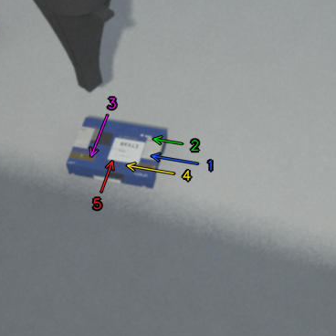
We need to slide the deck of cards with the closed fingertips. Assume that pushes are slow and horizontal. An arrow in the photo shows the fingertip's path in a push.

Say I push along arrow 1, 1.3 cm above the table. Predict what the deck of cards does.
It slides along with almost no turn.
